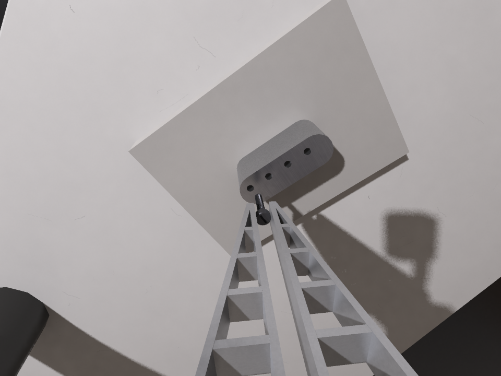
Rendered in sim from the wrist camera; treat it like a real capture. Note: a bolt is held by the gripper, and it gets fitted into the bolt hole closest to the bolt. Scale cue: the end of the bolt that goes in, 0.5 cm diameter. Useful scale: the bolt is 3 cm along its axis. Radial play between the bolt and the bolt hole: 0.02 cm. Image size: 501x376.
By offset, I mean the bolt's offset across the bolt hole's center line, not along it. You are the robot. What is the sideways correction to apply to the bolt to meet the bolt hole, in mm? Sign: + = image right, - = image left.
-4.3 mm
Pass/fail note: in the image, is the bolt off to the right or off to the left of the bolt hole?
Off to the right
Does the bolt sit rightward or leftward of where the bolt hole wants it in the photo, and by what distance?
Rightward, 4.3 mm
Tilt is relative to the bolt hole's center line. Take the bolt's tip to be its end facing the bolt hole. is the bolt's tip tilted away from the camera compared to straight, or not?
yes
